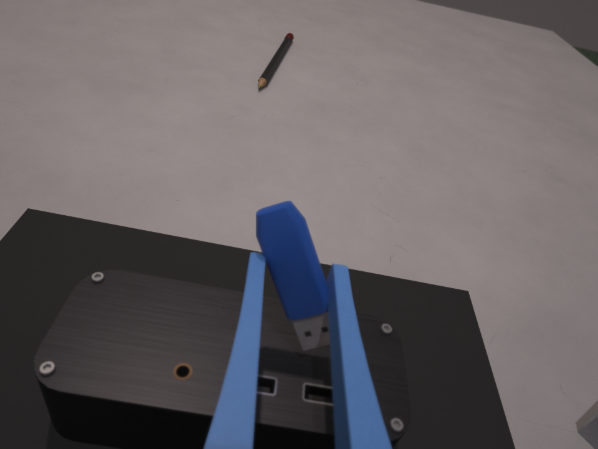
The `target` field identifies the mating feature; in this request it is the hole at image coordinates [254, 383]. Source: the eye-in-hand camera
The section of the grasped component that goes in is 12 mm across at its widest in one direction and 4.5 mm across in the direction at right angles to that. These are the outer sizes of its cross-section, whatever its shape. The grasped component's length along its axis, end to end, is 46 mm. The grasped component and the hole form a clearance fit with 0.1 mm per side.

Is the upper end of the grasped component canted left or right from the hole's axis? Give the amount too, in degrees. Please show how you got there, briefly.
Bottom at (321, 342)
30 mm back along its center line: (291, 258)
If it were straight, that would be at (347, 277)
The difference has a component of 58.8 px left
At about 3.63 px/mm, that's 58.8 / 3.63 = 16.2 mm
Its upper end leans asin(16.2 / 30) = 33° that way, so its bottom points right
Final answer: Left, 33°
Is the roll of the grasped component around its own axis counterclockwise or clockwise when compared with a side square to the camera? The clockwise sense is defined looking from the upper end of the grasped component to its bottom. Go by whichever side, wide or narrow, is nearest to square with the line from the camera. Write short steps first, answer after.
Across its bottom, its midline runs from (302, 347) to (340, 337)
Square to the camera, that would run from (303, 349) to (339, 335)
So it's rolled about 10° clockwise
Final answer: Clockwise
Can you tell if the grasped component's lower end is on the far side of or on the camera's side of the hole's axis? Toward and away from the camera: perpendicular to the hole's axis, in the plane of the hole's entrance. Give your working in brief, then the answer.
Bottom at (321, 342), hole at (254, 383)
Gap along the axis ≈ 8.9 mm
Pushed straight in, it lands at (315, 358)
Its miss has a component of 43.9 px away from the camera
Scale that way ≈ 2.86 px/mm
Offset = 43.9 / 2.86 = 15.3 mm
Final answer: Far side
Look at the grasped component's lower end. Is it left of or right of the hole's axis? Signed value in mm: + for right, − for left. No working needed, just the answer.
15.3
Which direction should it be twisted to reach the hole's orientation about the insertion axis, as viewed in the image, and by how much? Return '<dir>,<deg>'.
clockwise,4
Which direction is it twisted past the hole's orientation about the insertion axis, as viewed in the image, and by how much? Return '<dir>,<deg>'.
counterclockwise,4
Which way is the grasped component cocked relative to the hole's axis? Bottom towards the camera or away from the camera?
Towards
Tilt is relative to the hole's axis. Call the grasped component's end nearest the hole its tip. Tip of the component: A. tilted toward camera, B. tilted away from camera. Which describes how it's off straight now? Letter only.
A
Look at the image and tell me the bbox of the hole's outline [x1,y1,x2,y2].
[232, 372, 275, 394]
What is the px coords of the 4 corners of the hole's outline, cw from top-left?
(235, 372), (275, 379), (273, 394), (232, 387)
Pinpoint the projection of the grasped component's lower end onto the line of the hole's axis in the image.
(258, 367)
